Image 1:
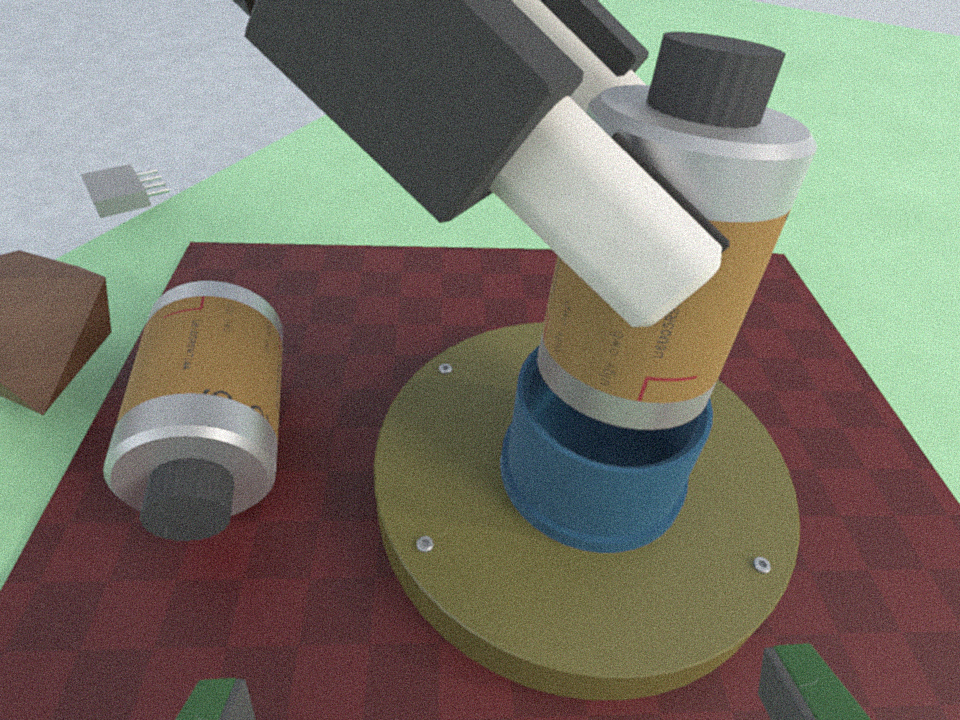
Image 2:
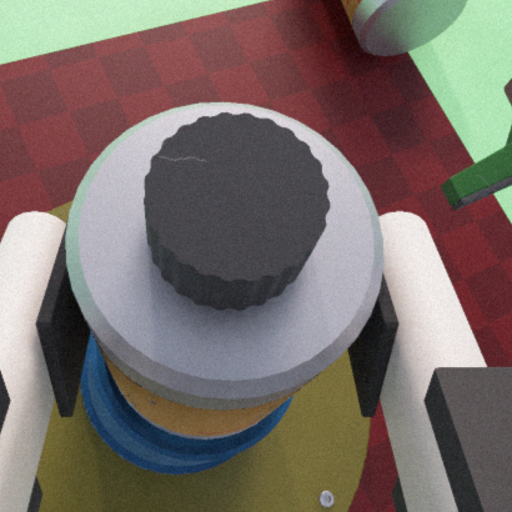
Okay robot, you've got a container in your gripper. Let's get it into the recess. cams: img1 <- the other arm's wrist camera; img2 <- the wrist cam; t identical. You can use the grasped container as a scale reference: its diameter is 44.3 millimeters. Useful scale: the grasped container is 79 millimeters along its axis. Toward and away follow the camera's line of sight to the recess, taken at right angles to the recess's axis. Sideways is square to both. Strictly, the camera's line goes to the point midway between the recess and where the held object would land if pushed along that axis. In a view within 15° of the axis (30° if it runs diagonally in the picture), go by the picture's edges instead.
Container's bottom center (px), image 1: [620, 376]
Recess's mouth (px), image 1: [613, 392]
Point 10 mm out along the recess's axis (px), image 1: [621, 366]
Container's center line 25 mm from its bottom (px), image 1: [645, 293]
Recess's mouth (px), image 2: [198, 350]
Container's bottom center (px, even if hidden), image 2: [203, 343]
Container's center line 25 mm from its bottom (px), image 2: [210, 314]
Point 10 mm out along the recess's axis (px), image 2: [206, 341]
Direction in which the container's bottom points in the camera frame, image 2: [-0.07, 0.33, 0.94]
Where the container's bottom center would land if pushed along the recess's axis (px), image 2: [198, 349]
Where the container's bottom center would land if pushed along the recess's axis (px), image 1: [615, 393]
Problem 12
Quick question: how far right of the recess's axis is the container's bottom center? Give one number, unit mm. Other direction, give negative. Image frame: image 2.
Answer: 0
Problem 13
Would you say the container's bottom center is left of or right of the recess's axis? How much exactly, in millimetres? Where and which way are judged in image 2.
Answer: 0 mm
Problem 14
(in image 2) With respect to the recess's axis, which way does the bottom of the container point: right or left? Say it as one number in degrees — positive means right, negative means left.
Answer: 8
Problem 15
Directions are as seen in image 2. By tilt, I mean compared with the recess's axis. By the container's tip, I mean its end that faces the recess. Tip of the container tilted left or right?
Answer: Right
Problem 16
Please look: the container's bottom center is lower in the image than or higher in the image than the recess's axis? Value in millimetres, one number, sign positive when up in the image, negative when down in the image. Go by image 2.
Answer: 0
